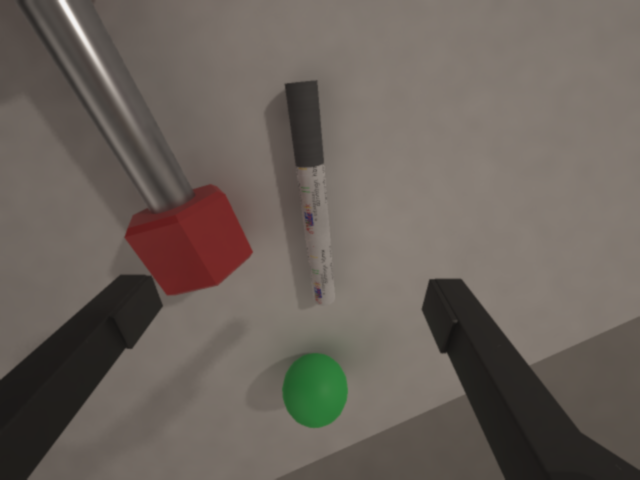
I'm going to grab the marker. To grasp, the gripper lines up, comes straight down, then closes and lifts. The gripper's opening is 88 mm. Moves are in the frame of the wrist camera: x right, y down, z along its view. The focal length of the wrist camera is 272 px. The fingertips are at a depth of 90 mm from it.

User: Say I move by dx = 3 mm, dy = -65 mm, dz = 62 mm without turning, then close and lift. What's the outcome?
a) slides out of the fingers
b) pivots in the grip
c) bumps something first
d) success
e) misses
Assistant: d

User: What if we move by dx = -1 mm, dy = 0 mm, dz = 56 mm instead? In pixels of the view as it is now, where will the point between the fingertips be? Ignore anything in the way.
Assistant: (301, 272)

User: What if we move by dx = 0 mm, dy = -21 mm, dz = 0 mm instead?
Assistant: (291, 227)

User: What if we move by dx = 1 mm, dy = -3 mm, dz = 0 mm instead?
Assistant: (294, 284)

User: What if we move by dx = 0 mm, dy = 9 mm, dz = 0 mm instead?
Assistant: (290, 318)

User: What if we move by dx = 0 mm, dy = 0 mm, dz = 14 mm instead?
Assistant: (295, 285)

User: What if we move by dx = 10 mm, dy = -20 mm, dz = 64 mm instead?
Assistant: (321, 236)

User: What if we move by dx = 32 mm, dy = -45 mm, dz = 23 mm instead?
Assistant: (373, 172)
